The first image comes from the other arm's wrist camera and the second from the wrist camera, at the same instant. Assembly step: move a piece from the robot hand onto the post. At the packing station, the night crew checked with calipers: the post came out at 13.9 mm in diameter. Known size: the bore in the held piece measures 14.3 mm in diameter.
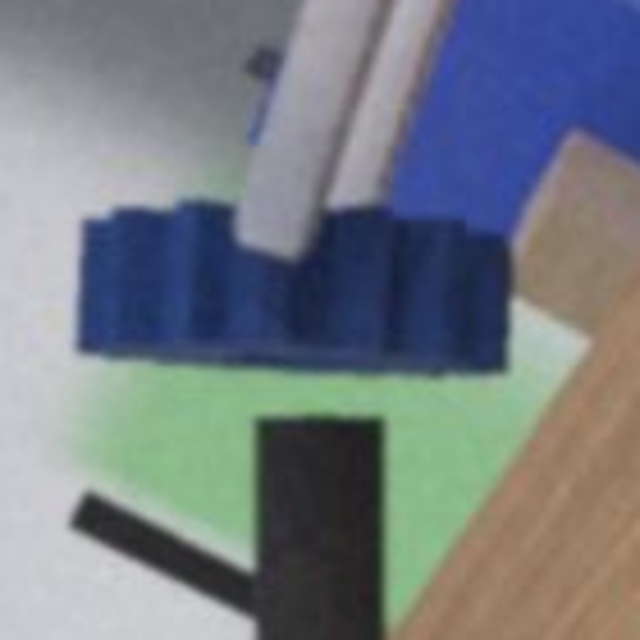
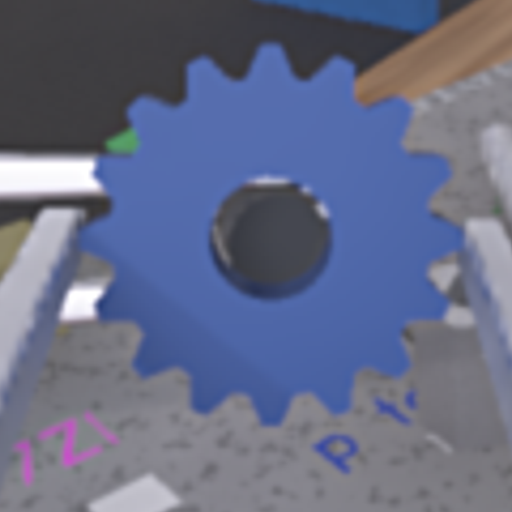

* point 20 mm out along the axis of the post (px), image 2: (281, 260)
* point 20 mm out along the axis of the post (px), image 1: (320, 227)
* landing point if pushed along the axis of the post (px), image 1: (290, 416)
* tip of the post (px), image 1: (320, 417)
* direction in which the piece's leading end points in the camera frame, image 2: [0.01, -0.10, 1.00]
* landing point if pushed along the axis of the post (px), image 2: (271, 225)
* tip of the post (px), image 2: (280, 248)
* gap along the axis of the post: 5.8 mm
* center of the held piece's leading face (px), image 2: (271, 227)

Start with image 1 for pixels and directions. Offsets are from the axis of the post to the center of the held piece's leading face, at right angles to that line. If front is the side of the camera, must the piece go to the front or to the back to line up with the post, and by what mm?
To the back, 1.1 mm.

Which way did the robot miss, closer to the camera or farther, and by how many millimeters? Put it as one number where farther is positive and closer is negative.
-1.1 mm
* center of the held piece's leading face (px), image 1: (290, 361)
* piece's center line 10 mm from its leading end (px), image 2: (271, 236)

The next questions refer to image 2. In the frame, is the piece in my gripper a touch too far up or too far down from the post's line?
up

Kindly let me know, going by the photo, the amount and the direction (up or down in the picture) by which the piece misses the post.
Up, 3.0 mm
